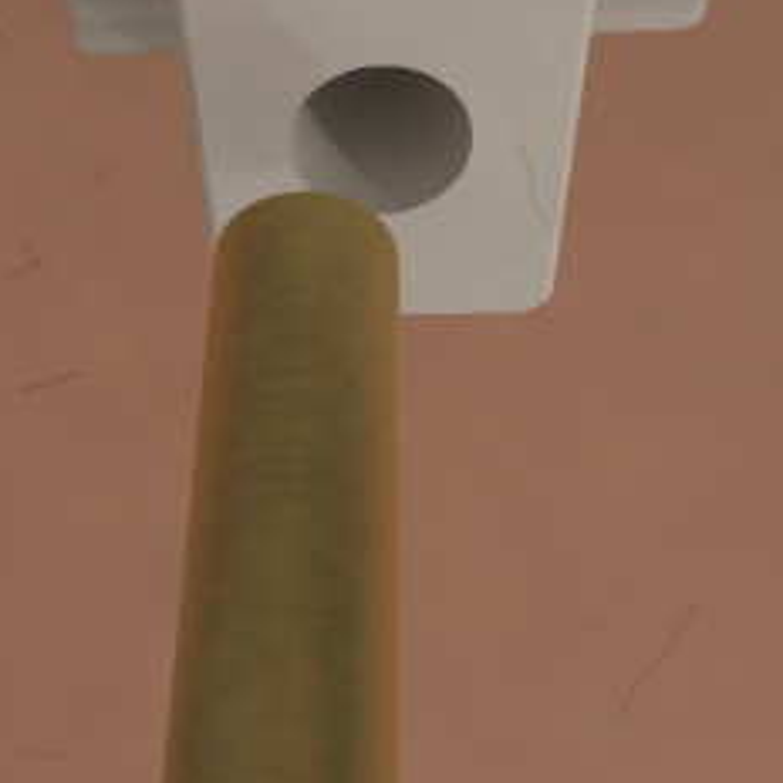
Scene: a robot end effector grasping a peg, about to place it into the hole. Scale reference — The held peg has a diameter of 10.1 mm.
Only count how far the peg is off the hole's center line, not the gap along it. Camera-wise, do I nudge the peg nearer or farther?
nearer

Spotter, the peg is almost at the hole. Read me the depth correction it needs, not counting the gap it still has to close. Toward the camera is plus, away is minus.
+1 mm

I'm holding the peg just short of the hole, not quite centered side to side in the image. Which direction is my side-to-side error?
Leftward.

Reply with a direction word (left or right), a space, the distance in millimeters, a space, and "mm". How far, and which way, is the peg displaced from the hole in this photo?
left 4 mm

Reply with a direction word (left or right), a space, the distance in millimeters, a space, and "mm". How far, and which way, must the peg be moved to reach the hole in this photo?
right 4 mm
